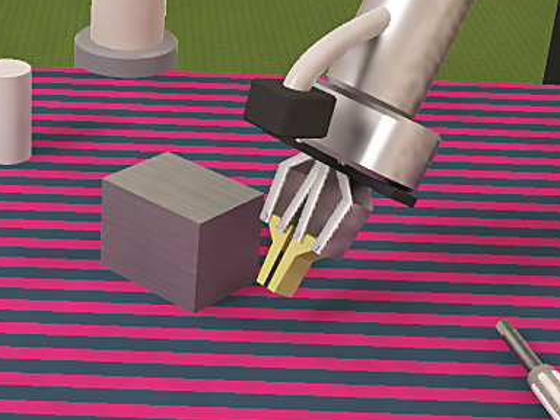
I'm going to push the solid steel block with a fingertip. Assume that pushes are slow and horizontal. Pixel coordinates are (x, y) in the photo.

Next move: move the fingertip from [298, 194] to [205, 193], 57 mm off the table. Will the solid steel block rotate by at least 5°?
Yes.
